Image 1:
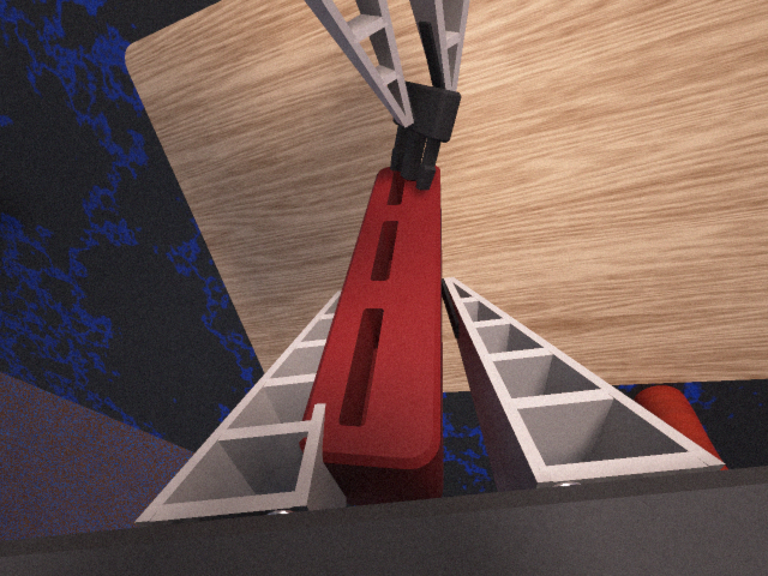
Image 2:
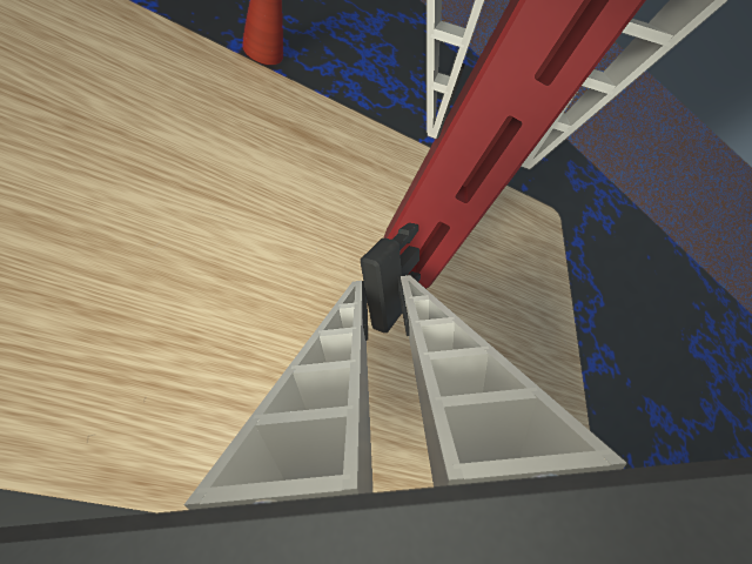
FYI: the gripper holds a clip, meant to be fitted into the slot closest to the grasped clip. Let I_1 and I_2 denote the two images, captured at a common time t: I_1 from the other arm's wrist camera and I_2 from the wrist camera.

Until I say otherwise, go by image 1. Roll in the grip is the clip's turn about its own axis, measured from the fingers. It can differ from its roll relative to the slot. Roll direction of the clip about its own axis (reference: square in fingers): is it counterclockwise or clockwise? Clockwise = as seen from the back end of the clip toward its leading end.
counterclockwise
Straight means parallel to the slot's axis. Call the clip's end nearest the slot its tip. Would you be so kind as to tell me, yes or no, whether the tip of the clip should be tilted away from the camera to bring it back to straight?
Yes
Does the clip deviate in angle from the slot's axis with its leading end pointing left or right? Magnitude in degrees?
left, 18°
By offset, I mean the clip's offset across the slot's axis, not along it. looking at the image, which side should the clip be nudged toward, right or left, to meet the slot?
left
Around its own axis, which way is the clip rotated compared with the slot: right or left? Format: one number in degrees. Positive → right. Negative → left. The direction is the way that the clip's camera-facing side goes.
30
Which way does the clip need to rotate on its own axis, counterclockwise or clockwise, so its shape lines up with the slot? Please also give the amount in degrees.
clockwise, 30°
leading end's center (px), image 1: [408, 178]
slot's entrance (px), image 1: [397, 185]
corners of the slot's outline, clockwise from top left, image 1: [394, 169], [407, 168], [401, 204], [386, 205]
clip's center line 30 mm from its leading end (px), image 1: [427, 91]
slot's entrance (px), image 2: [425, 252]
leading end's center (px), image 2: [414, 252]
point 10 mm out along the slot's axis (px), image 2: [423, 266]
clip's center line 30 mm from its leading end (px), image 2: [376, 297]
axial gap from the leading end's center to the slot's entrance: 2 mm
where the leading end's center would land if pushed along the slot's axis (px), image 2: [415, 249]
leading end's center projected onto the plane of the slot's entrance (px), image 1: [408, 183]
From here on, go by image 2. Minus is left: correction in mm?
4 mm
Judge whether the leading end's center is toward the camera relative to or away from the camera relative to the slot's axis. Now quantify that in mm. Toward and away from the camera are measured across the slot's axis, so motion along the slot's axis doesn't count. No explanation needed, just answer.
toward, 1 mm
